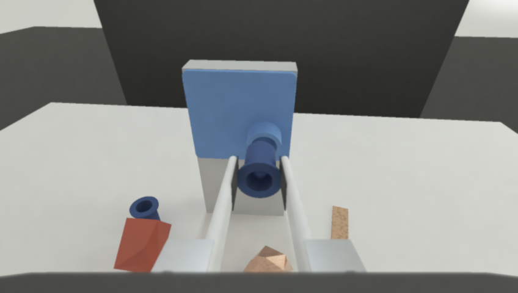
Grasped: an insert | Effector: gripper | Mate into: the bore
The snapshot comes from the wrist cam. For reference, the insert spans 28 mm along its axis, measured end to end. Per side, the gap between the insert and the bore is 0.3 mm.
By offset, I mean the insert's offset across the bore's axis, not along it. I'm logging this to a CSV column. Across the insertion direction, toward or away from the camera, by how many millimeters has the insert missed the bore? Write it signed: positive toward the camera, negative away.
12
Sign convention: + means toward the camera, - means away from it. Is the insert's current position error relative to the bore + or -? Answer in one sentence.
The error is +.
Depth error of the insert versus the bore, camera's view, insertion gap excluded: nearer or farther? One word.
nearer
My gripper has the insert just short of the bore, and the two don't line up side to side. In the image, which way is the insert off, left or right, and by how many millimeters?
Left, 2 mm
